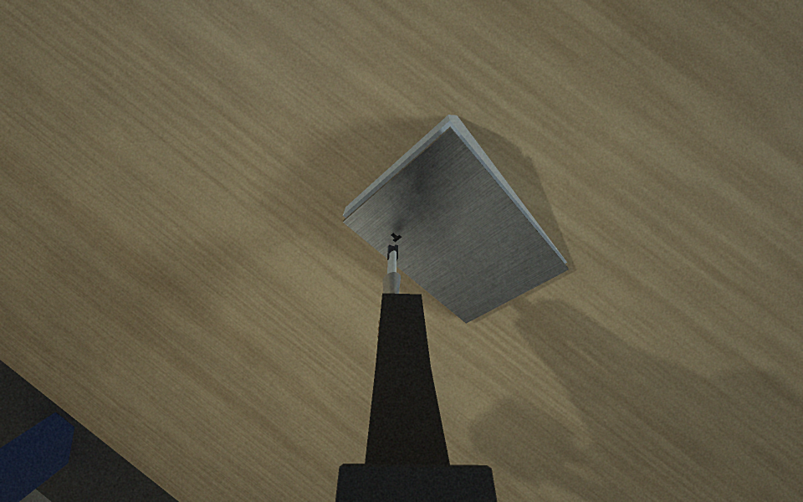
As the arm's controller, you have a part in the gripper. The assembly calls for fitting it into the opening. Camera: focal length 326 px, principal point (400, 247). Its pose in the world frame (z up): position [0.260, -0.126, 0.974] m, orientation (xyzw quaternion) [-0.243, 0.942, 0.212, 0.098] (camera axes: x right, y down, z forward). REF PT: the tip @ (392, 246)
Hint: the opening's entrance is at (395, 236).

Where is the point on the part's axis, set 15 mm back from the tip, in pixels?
(391, 271)

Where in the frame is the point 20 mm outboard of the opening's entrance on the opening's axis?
(392, 264)

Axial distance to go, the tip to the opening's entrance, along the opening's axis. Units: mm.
6.7 mm

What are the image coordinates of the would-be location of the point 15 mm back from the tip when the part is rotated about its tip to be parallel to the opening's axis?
(390, 268)

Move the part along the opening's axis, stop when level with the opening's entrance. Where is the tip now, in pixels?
(393, 238)

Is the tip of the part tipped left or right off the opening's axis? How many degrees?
3 degrees left

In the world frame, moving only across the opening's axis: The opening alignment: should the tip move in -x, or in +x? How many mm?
0.5 mm -x

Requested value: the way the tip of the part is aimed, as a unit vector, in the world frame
[0.41, -0.24, -0.88]

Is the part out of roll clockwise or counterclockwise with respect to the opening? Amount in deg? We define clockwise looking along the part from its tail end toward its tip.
Can't tell exactly from this view: probably between 2 degrees counterclockwise and 36 degrees counterclockwise. A closer look or another angle would help.

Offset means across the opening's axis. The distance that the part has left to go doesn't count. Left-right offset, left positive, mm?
0.9 mm

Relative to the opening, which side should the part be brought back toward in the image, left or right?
Right

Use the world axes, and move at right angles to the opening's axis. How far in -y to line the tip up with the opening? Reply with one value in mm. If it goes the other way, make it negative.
1.2

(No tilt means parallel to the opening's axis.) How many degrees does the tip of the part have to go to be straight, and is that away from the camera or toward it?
7°, away from the camera

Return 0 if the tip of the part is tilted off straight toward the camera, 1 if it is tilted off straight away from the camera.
0

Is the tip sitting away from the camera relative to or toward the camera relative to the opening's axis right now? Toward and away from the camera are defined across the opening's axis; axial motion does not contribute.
Away
